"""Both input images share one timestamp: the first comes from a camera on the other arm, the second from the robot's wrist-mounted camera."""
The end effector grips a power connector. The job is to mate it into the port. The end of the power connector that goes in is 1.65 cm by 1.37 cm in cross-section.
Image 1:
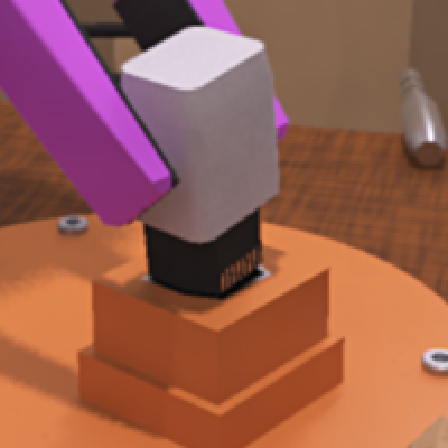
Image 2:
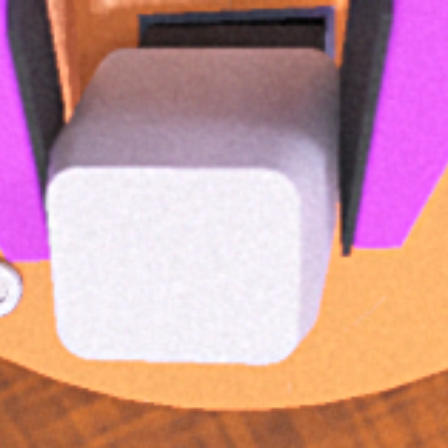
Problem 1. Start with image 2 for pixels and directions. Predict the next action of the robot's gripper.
Tilt the power connector's back end 8.5° right, pivoting on its tip. Then guide it straight in.
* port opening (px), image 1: x=210, y=273
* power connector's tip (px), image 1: x=210, y=266
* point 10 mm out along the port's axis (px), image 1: x=210, y=219
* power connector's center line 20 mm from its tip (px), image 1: x=201, y=164
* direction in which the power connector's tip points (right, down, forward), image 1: [0.12, 0.89, 0.43]
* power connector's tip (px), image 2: x=236, y=101
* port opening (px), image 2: x=237, y=98
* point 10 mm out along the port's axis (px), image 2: x=239, y=129
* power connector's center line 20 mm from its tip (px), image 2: x=208, y=177
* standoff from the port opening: 1 mm
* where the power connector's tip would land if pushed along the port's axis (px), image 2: x=235, y=97
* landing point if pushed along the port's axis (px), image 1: x=210, y=273
